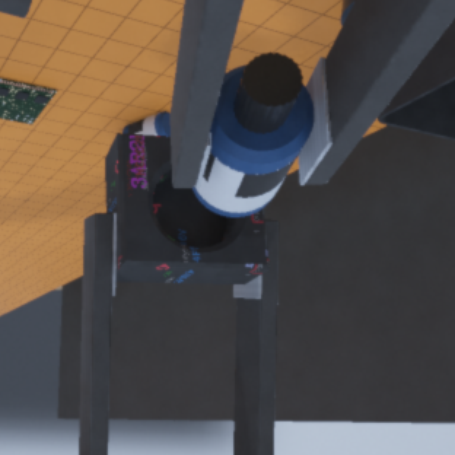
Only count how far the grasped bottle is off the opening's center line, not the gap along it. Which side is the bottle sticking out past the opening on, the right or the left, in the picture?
right
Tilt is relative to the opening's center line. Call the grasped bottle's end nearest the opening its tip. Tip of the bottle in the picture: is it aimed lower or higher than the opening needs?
higher
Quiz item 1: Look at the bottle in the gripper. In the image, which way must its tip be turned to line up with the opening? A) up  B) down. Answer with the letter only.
B
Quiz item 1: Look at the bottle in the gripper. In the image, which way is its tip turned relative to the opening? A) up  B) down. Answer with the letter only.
A
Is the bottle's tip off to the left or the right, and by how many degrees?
The right, 13°
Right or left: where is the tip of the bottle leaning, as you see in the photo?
right
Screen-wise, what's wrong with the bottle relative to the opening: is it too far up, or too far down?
It's too far up on the screen.
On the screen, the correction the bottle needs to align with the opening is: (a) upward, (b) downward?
(b) downward
